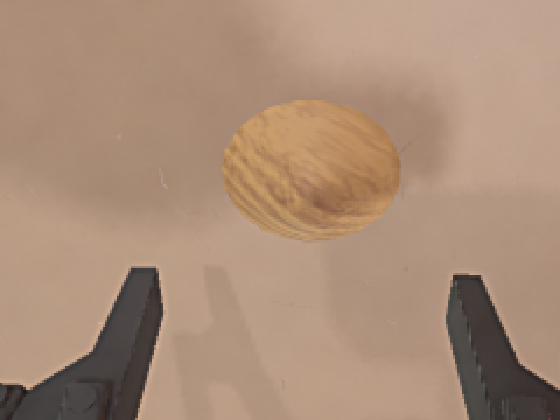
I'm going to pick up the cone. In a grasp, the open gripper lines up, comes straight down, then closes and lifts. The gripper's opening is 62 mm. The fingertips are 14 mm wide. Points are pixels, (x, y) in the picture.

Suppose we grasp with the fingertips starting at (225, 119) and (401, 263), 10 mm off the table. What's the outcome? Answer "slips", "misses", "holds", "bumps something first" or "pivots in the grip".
slips
